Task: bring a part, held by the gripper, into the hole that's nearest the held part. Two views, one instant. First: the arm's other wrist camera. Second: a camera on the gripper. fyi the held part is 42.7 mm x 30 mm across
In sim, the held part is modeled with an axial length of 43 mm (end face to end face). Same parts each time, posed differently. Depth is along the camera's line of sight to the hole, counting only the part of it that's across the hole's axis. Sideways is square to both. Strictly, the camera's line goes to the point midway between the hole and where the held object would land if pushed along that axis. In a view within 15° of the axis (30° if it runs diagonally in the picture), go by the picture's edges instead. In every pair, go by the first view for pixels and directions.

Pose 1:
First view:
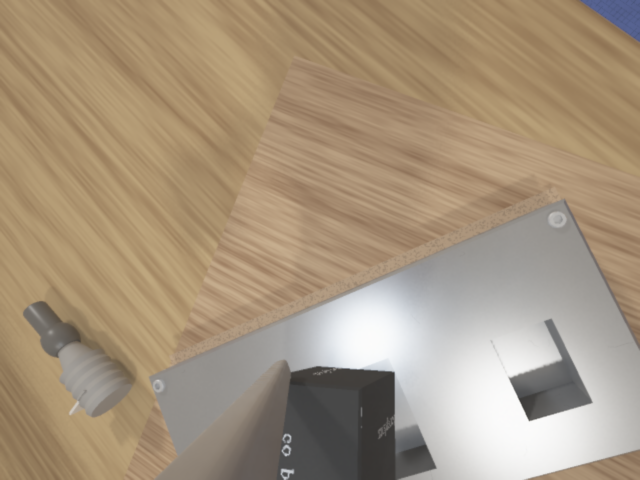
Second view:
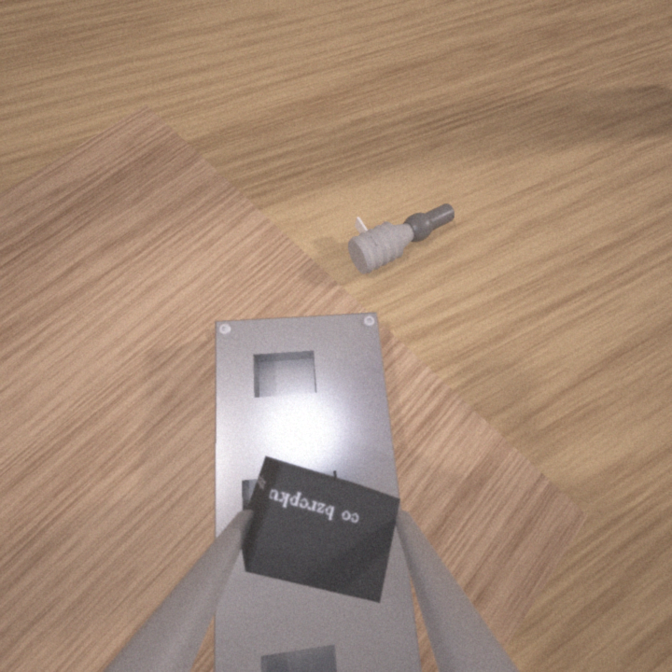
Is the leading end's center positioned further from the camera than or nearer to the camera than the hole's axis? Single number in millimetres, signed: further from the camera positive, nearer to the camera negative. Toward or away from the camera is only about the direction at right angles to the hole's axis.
-0.2
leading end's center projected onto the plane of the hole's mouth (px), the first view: (360, 416)
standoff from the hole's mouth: 11.6 mm

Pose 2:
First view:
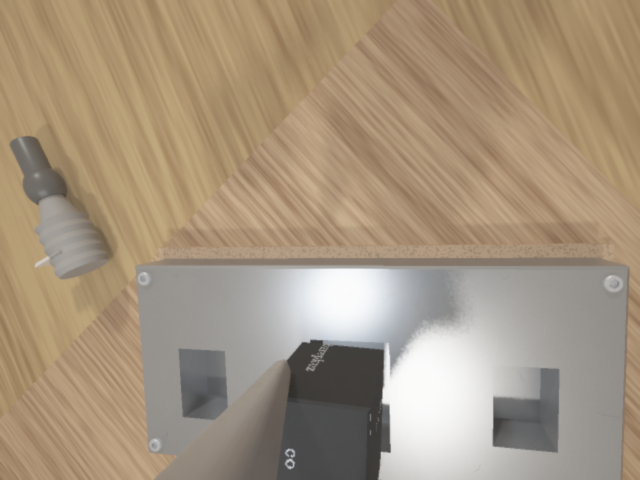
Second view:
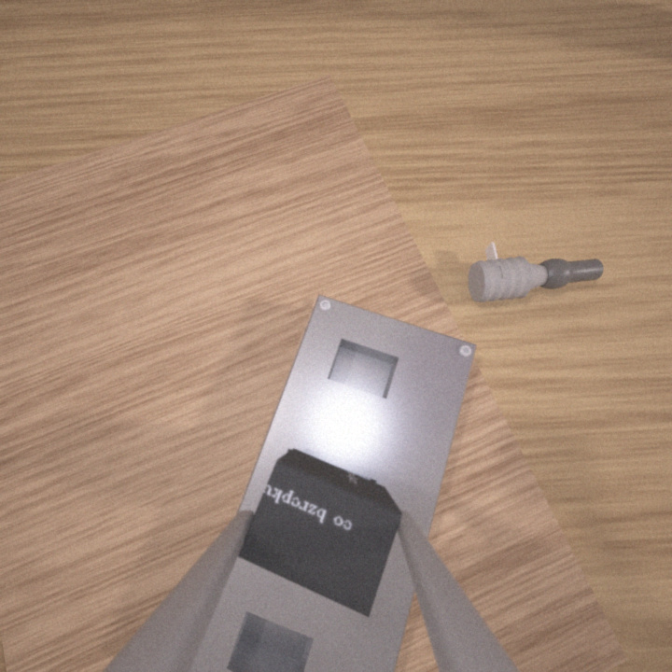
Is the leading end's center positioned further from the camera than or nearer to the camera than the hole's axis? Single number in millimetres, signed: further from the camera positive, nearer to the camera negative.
-1.4
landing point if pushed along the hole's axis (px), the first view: (345, 390)
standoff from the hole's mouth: 9.3 mm

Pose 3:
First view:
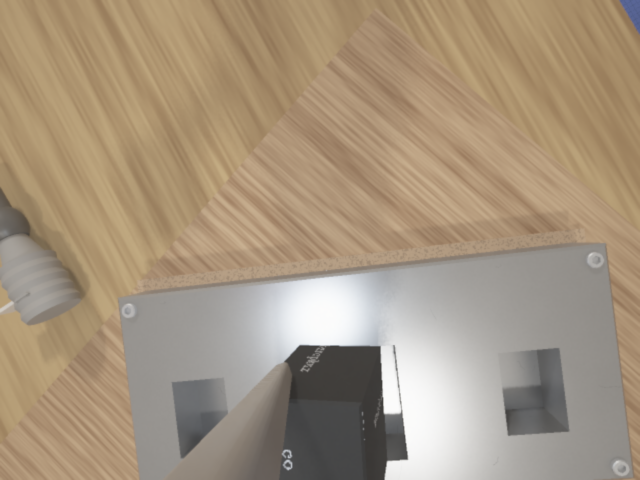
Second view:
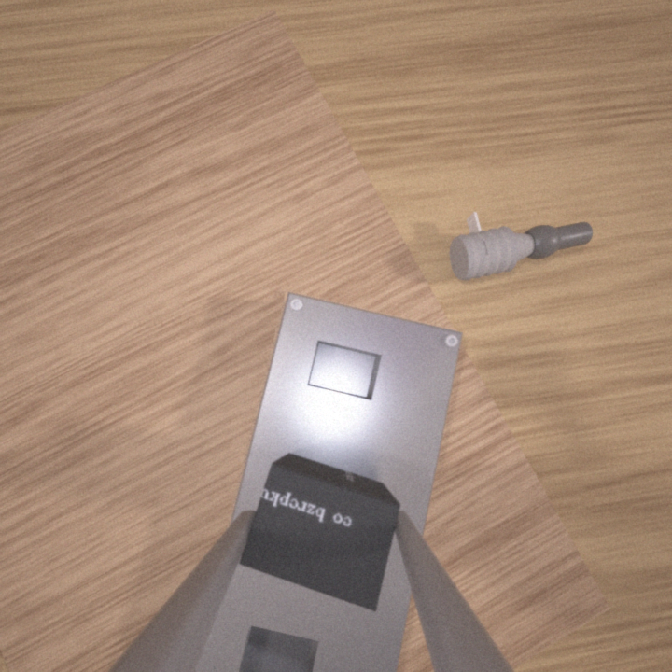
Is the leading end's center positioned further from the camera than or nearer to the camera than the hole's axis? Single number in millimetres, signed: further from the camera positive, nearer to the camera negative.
-3.1
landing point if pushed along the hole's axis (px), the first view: (344, 395)
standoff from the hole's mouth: 5.7 mm

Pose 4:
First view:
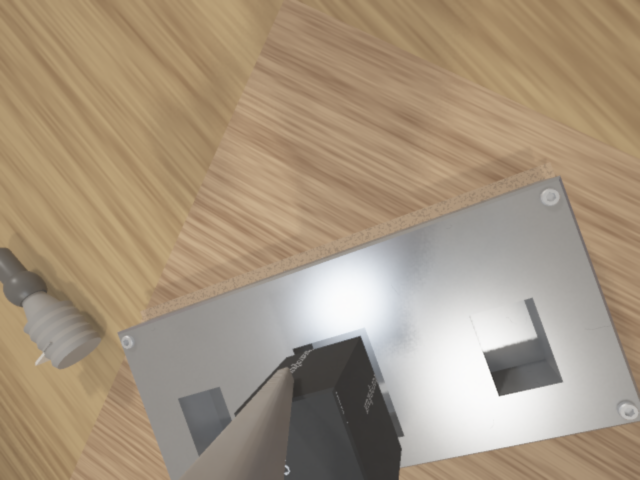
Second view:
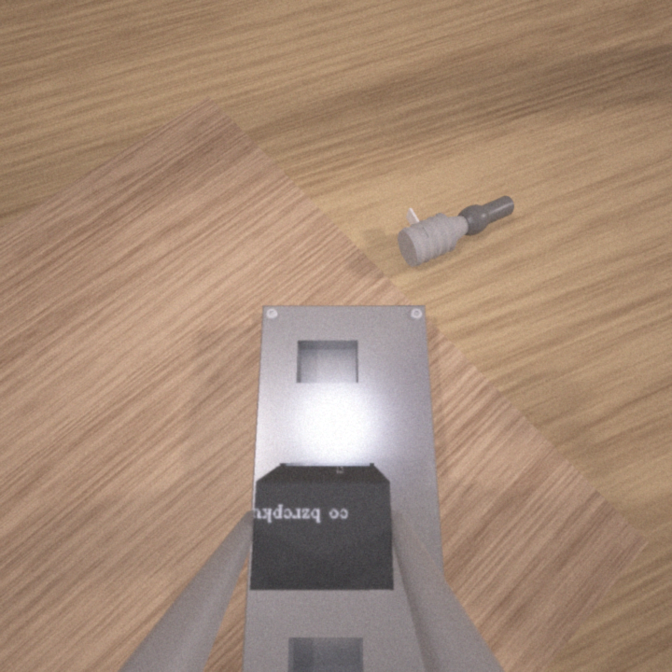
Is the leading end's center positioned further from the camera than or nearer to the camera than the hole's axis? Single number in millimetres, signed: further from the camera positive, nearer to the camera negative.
0.0
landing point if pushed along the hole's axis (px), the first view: (347, 391)
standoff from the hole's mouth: 7.5 mm
